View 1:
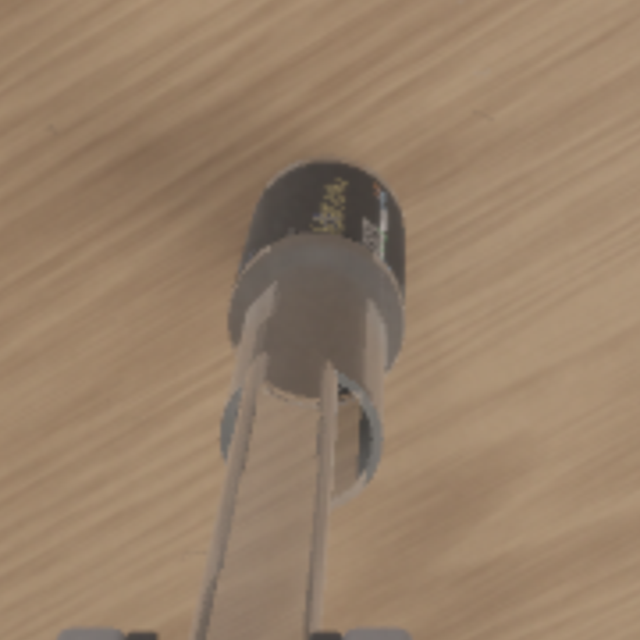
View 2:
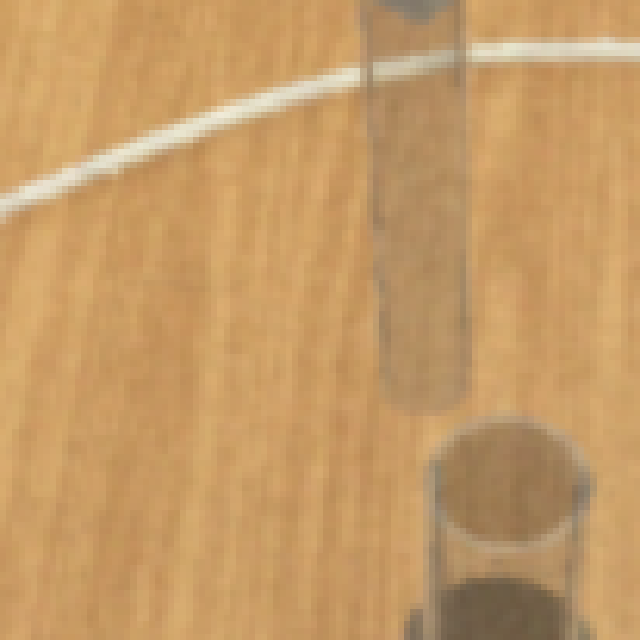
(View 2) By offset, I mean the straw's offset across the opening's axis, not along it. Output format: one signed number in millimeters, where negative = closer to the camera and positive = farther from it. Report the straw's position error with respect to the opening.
5.7
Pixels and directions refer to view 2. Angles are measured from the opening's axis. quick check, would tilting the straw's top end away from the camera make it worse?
yes
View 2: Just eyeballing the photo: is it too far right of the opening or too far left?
It's too far left.
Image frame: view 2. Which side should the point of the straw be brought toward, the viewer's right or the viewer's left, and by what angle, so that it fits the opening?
The viewer's left, 2°
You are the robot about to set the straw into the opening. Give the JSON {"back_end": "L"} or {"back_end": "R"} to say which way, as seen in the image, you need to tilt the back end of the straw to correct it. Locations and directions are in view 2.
{"back_end": "R"}
